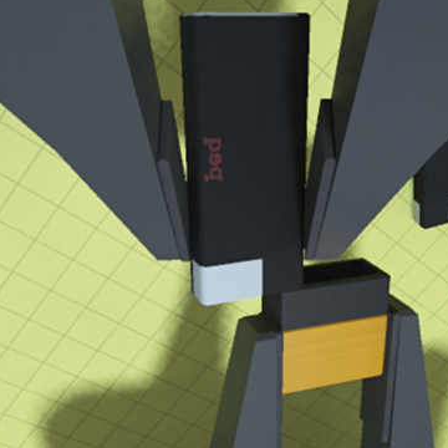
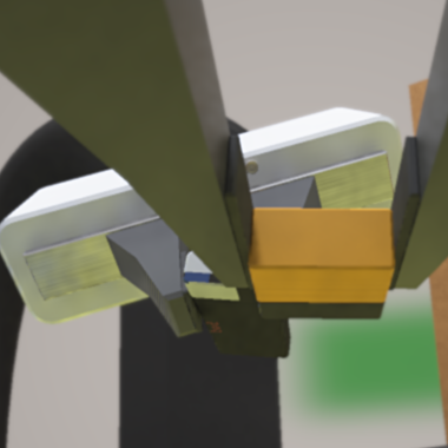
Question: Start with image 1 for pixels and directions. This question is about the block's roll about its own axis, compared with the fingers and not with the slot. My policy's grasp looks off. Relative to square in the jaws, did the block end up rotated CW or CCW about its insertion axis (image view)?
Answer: CCW
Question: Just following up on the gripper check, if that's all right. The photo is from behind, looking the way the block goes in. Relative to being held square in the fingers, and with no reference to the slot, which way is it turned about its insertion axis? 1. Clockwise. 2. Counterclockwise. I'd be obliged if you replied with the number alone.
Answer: 2
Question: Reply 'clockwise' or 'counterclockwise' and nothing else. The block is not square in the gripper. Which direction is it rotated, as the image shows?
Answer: counterclockwise
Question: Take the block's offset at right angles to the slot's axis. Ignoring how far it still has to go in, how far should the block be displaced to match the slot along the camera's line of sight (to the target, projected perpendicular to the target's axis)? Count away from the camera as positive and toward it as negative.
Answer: +13.2 mm
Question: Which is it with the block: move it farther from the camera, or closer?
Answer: Move it farther from the camera, 13.2 mm.
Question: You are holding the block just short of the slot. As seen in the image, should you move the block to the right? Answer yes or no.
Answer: Yes
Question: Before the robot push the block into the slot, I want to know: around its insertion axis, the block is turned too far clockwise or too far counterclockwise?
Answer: Too far counterclockwise
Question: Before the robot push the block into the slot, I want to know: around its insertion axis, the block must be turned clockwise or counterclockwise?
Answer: Clockwise
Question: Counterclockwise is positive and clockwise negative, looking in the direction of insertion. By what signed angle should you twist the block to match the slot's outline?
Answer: -4°
